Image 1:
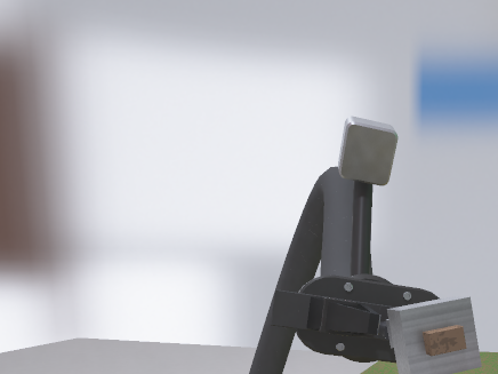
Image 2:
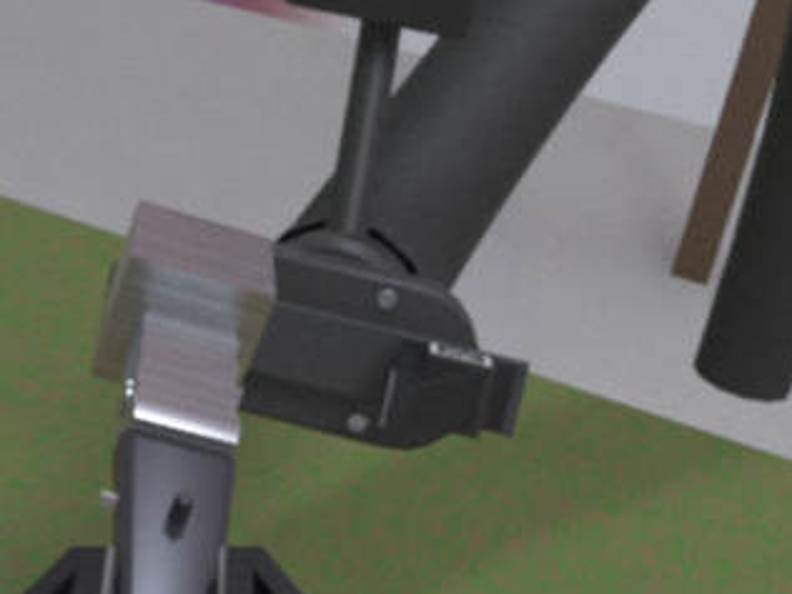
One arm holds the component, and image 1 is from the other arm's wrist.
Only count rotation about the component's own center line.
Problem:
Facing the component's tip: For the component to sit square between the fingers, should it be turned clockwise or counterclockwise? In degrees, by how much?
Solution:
18.7° clockwise

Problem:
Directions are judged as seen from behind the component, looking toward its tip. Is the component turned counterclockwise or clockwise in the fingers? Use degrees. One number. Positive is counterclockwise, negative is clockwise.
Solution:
-18.7

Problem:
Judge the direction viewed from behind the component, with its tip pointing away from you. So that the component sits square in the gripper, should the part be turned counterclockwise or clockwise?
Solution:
Counterclockwise

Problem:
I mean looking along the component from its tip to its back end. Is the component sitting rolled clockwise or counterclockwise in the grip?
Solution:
Counterclockwise
